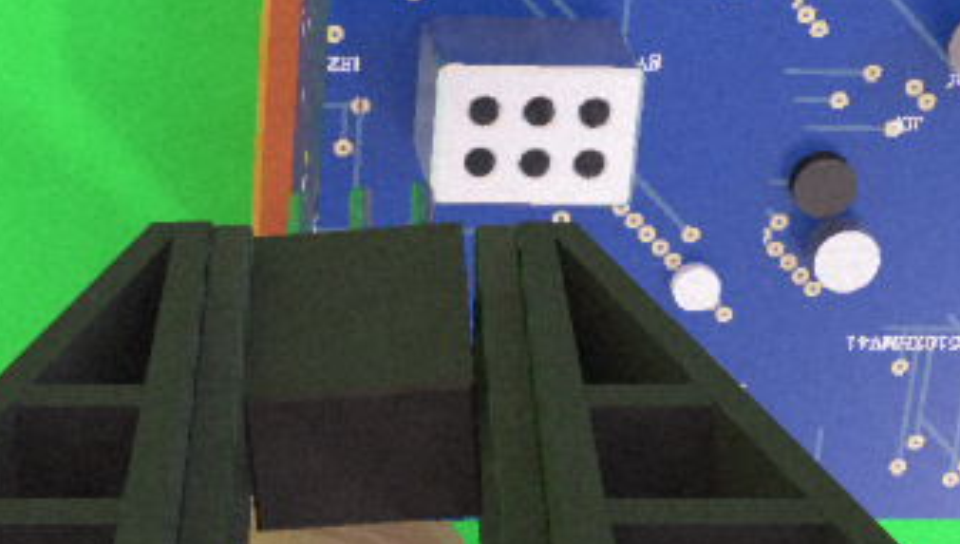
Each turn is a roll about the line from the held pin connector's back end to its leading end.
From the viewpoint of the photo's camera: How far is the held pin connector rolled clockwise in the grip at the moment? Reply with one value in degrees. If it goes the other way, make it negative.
-5
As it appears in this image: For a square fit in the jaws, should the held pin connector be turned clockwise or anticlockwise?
Clockwise
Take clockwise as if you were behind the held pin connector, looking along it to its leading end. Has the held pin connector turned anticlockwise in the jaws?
Yes
